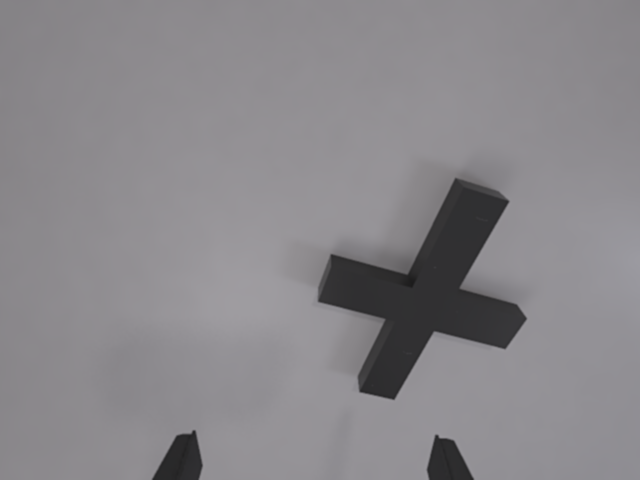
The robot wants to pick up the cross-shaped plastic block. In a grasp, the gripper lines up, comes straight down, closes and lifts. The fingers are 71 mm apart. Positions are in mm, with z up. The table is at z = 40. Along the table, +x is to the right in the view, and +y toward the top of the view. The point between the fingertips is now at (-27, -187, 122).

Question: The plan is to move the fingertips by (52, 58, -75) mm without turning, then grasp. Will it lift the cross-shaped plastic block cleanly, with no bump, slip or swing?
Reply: Yes

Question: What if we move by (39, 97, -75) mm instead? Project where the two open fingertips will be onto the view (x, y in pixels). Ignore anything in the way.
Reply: (327, 82) and (524, 86)
